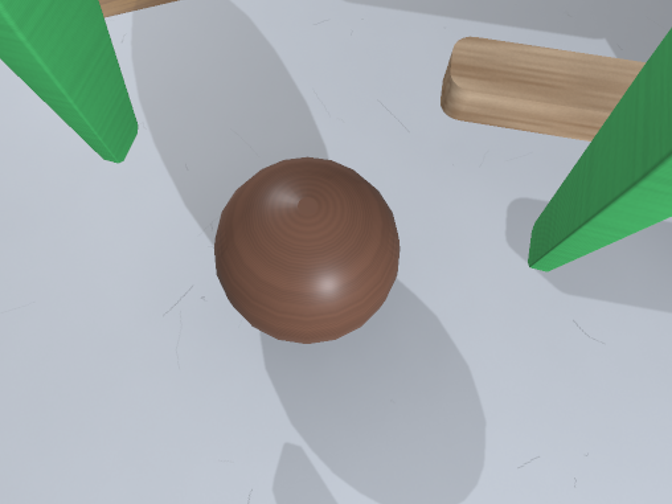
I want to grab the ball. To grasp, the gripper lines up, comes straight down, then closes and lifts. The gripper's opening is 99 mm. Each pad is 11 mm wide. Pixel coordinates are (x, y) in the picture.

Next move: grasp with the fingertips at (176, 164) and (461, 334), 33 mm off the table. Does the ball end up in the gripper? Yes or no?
Yes
